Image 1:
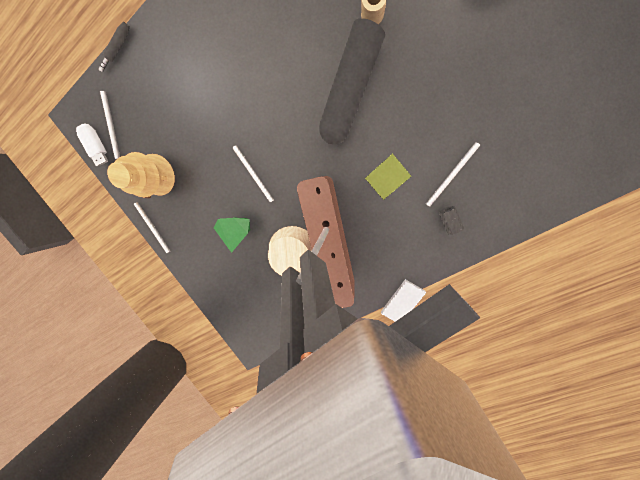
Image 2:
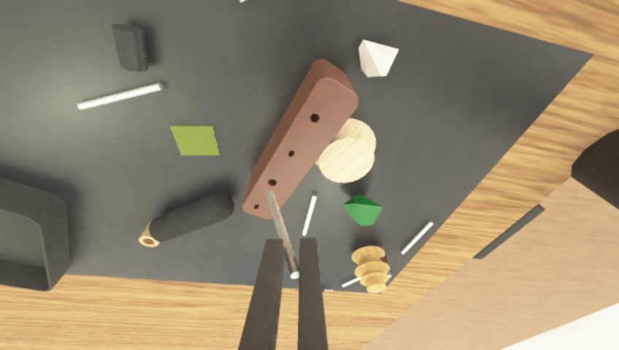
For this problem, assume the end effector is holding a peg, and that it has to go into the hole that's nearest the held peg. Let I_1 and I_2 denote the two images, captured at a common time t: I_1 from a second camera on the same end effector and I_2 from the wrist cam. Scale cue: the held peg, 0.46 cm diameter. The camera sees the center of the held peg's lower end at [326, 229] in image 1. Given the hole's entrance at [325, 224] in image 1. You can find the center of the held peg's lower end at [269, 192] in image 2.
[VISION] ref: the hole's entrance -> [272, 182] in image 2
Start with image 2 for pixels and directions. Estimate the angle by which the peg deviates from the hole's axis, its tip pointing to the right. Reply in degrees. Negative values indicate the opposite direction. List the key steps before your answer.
Tip at [269, 192]
50 mm back along its center line: [289, 253]
If it were straight, that would be at [258, 265]
The difference has a component of 28.2 px to the right
At about 2.14 px/mm, that's 28.2 / 2.14 = 13.2 mm
Its tail end leans asin(13.2 / 50) = 15° that way, so its tip points to the left
So: -15

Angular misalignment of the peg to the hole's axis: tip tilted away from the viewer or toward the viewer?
Away

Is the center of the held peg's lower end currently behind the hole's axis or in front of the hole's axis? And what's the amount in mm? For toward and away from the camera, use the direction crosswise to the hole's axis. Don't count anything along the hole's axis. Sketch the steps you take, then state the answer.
Image 2: tip at [269, 192], hole at [272, 182]
Image 1: tip at [326, 229], hole at [325, 224]
Let g be the gap along the axis, d the offset away from image 2's camera, and s the offset to the right in image 2
s ≈ -0.7 mm
In image 2 it looks 6.6 mm out along the axis: 0.66 g + 0.75 d = 6.6
In image 1 it looks 2.4 mm across the axis (right is positive): -0.88 d - 0.48 s = 2.4
Solving: g = 12.7 mm, d = -2.3 mm
So: In front, 2.3 mm

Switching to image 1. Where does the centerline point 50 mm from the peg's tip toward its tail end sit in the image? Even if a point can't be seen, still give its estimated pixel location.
[306, 269]

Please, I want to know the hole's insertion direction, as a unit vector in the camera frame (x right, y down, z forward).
[0.14, -0.27, 0.95]

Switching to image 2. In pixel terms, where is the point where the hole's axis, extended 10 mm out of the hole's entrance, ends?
[270, 192]

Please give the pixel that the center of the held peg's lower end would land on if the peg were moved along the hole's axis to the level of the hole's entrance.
[271, 180]

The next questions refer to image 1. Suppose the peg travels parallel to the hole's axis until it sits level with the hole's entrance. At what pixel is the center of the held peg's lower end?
[328, 226]

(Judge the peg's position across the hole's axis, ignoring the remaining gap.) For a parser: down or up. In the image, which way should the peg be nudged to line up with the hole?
up

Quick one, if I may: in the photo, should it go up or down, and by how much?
Up, 1.5 mm
